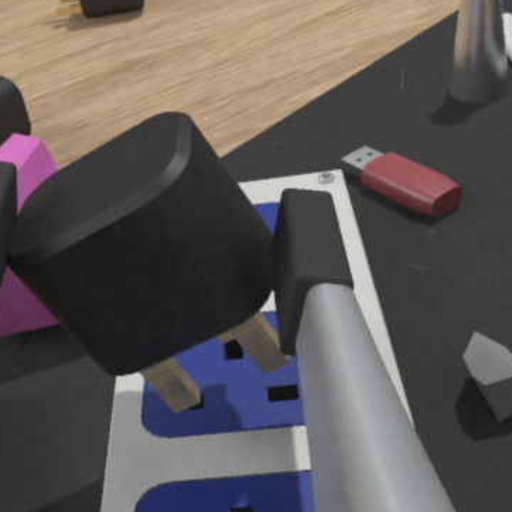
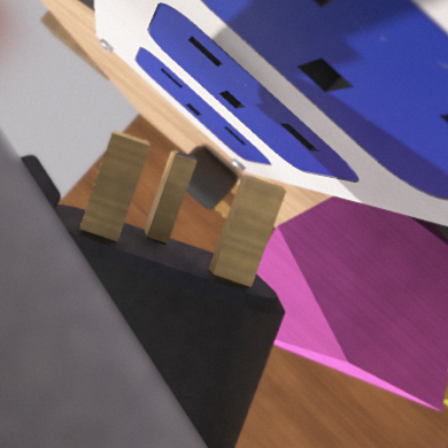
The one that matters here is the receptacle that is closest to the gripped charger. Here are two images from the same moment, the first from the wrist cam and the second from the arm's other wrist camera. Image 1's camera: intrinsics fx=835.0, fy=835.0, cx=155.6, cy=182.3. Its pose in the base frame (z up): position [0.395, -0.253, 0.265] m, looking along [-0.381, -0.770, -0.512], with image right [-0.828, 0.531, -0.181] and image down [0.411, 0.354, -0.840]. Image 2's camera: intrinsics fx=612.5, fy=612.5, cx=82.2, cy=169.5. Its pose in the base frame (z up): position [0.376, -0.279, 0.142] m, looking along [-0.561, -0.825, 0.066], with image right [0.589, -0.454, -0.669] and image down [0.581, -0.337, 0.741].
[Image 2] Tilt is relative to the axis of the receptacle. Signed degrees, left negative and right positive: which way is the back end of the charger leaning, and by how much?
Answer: +23°
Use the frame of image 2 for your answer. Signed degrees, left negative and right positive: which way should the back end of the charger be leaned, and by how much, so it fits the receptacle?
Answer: -23°
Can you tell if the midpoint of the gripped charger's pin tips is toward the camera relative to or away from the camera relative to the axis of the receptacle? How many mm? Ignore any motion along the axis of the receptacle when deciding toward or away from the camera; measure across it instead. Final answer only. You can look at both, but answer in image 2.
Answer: toward, 10 mm
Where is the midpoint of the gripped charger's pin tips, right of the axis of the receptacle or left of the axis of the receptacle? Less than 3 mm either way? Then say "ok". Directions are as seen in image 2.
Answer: ok
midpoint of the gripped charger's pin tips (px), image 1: (231, 352)
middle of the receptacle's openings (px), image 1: (234, 368)
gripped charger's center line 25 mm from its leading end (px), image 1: (169, 276)
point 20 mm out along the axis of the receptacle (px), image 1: (222, 305)
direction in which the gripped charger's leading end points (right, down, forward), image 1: [0.56, 0.73, 0.40]
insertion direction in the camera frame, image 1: [0.18, 0.84, 0.51]
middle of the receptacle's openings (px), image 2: (239, 97)
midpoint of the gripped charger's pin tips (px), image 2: (189, 155)
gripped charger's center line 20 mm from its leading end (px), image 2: (152, 263)
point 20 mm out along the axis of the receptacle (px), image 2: (167, 176)
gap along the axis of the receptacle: 15 mm
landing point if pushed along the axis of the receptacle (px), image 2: (249, 90)
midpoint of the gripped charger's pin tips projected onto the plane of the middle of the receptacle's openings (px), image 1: (239, 400)
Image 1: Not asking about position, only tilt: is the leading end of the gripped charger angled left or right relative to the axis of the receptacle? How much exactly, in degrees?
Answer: right, 23°
